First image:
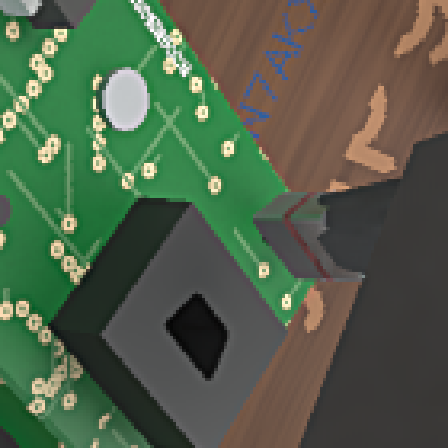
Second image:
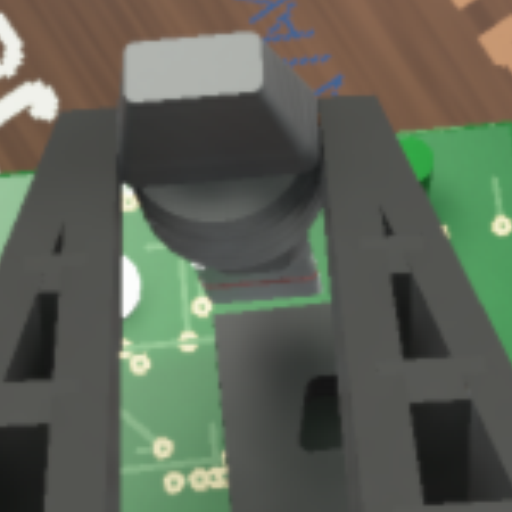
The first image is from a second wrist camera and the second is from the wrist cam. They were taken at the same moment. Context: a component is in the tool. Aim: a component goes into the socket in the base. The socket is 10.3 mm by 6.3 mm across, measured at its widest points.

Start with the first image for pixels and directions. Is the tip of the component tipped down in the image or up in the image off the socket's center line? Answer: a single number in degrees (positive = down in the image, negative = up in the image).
+4
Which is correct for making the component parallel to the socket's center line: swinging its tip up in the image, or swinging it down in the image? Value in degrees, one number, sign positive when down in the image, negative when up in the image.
-4
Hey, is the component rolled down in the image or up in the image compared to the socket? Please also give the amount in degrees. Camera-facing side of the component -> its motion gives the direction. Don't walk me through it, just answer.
up, 3°
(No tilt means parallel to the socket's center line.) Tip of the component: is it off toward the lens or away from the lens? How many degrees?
Away from the lens, 5°
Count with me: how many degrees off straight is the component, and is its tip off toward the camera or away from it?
5 degrees, away from the camera.
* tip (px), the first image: (286, 232)
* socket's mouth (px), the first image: (200, 333)
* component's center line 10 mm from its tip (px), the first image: (353, 232)
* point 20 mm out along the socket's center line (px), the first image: (338, 353)
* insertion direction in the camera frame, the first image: [-0.81, -0.08, 0.59]
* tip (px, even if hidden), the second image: (264, 267)
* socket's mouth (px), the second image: (354, 409)
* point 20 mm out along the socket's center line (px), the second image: (363, 346)
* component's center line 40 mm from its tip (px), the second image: (203, 96)
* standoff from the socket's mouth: 11 mm
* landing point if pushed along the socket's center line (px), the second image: (264, 303)
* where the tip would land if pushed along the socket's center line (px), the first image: (214, 225)
